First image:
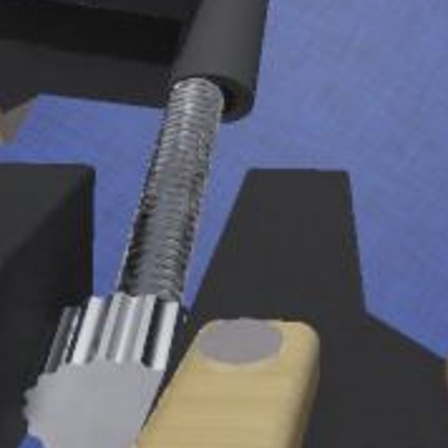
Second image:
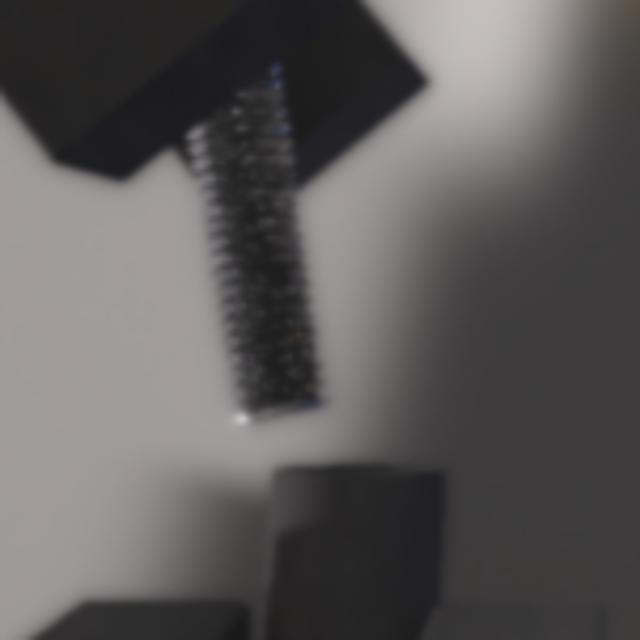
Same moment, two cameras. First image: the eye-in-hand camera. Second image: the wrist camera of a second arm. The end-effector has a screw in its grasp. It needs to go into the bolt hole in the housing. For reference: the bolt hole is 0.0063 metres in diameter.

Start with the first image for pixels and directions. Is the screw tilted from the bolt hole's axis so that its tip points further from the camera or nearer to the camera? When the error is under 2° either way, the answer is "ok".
further
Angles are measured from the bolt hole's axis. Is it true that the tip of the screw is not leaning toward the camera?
Yes
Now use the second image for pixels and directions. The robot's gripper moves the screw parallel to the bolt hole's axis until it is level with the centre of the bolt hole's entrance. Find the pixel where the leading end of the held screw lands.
[280, 466]
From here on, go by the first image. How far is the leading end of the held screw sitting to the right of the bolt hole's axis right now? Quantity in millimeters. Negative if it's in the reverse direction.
-1
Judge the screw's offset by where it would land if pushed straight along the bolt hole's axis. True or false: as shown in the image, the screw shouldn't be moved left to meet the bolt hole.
True
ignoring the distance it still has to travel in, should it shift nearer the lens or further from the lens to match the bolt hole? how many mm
further from the lens, 4 mm
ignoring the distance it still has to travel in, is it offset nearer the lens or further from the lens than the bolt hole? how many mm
nearer the lens, 4 mm
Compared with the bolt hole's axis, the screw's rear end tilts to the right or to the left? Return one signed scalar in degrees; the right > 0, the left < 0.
-2
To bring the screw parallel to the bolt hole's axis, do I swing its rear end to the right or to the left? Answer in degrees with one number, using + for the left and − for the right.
-2
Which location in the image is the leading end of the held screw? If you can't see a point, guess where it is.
[197, 97]
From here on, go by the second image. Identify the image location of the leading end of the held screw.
[283, 416]
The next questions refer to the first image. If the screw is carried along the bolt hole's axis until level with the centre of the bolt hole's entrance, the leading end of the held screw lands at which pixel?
[201, 76]
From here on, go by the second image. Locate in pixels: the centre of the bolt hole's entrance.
[360, 467]
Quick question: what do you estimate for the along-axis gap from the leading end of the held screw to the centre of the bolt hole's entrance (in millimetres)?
3
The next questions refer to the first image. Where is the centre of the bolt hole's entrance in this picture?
[210, 99]
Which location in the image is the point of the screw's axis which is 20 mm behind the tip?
[158, 256]
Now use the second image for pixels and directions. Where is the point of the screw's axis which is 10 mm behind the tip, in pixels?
[256, 246]
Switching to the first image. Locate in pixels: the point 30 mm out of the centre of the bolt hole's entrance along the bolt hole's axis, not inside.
[156, 391]
